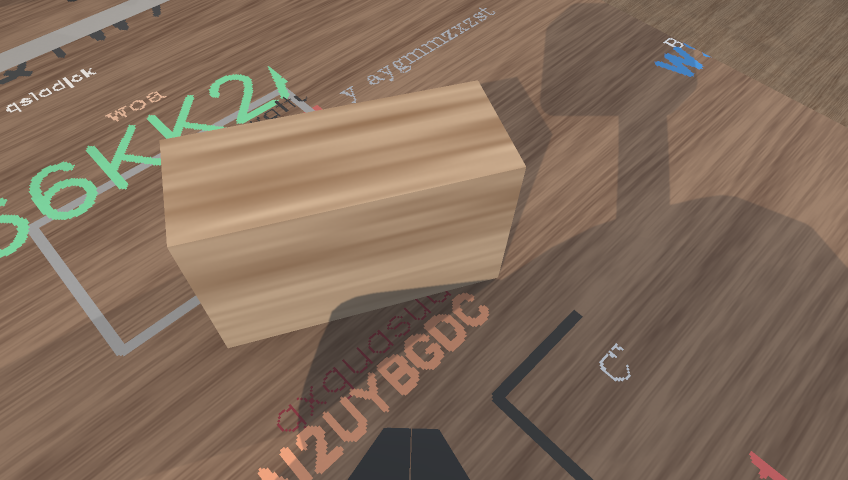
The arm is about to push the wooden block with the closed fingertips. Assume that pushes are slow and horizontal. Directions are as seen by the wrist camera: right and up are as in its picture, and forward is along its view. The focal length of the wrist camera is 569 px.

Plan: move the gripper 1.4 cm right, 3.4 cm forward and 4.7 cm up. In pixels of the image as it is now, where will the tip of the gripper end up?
(469, 210)

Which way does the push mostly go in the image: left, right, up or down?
up

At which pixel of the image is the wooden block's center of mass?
(350, 217)

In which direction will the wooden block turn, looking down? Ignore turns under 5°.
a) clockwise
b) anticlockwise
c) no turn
b
